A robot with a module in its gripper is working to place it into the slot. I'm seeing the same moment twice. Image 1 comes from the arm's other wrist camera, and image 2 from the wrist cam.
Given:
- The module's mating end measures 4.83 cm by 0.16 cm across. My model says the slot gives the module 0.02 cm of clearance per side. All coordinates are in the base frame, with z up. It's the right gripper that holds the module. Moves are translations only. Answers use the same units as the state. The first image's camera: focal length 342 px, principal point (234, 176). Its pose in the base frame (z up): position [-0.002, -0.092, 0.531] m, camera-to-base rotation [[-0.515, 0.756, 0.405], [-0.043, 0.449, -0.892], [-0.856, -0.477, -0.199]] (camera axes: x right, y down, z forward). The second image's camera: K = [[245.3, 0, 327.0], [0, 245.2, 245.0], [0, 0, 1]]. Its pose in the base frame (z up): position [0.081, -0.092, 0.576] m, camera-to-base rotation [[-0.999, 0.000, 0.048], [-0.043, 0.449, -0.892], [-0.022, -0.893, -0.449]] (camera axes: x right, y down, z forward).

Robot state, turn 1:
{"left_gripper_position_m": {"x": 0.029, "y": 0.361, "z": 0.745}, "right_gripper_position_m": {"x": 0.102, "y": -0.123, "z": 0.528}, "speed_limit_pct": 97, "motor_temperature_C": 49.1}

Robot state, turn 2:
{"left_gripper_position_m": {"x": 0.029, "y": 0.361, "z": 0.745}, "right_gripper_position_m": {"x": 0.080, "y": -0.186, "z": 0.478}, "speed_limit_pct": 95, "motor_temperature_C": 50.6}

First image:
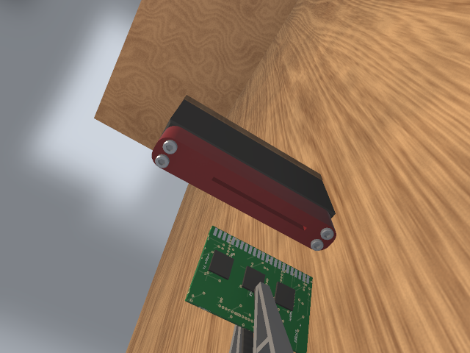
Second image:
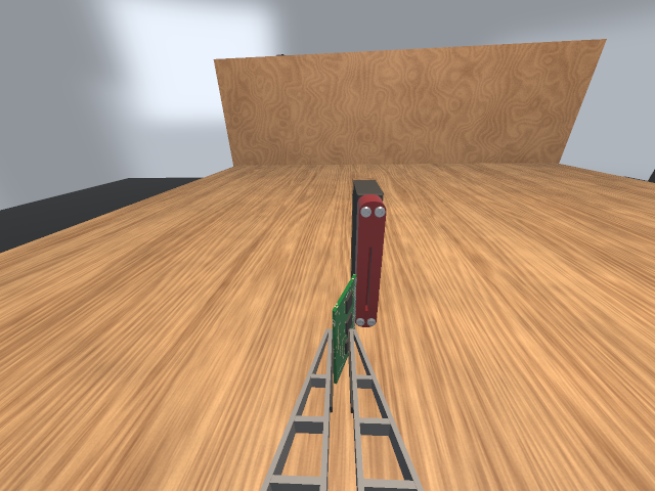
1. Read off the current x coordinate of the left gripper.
0.029 m
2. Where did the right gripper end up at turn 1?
{"x": 0.102, "y": -0.123, "z": 0.528}
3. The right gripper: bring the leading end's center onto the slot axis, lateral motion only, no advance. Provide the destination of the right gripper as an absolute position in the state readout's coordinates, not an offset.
{"x": 0.070, "y": -0.186, "z": 0.485}
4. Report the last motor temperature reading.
50.6 C
